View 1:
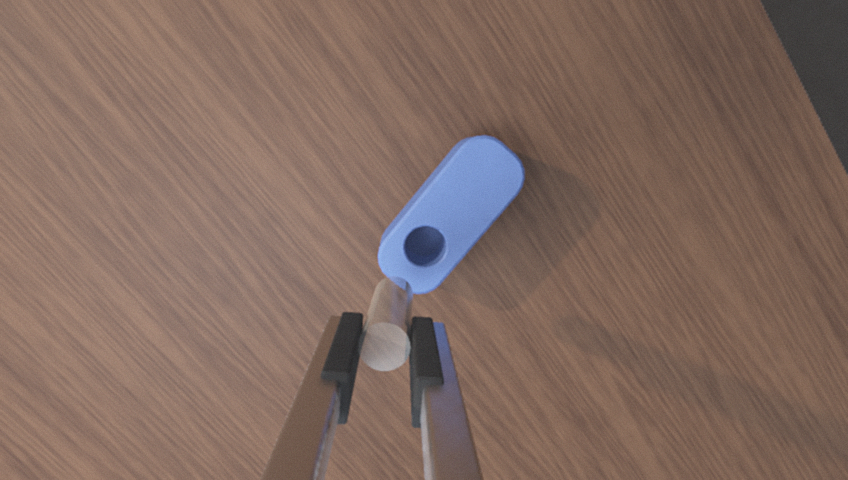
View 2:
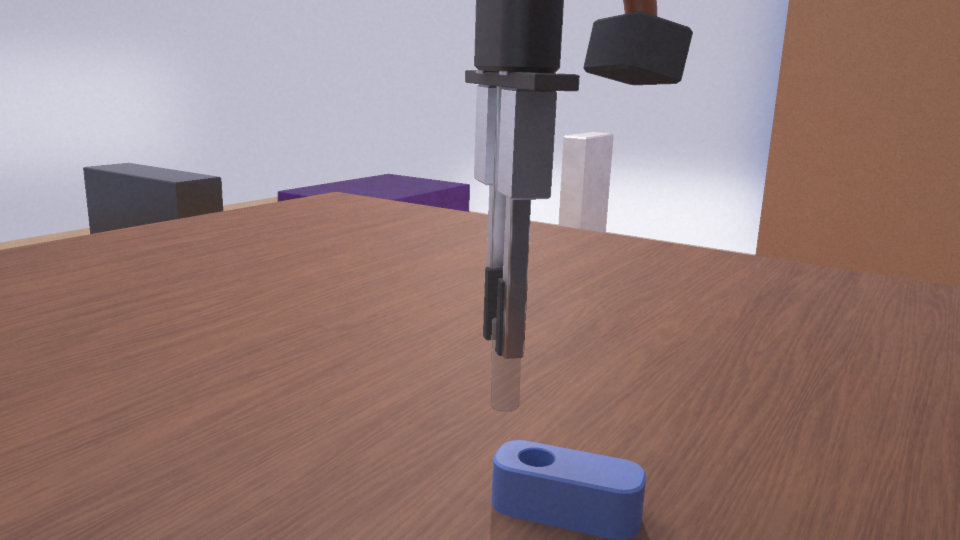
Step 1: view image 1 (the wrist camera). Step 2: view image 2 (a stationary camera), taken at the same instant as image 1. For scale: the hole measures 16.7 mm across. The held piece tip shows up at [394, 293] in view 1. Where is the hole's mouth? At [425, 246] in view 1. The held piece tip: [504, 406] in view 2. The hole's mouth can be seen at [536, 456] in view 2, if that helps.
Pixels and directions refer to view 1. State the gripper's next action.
Swing the held piece's rear end 3° right, pivoting on its tip. Move the held piece 0.0123 m right and 0.0118 m up in the image. Then slide it straight in.
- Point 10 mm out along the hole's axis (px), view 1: [427, 252]
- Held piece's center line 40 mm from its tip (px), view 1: [384, 344]
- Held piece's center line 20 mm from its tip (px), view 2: [505, 365]
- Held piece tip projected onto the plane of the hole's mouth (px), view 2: [503, 448]
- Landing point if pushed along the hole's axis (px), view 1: [394, 276]
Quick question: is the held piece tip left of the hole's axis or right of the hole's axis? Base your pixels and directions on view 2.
Left
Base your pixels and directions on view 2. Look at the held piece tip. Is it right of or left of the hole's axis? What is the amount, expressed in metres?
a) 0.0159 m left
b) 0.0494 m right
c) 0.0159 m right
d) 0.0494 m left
a
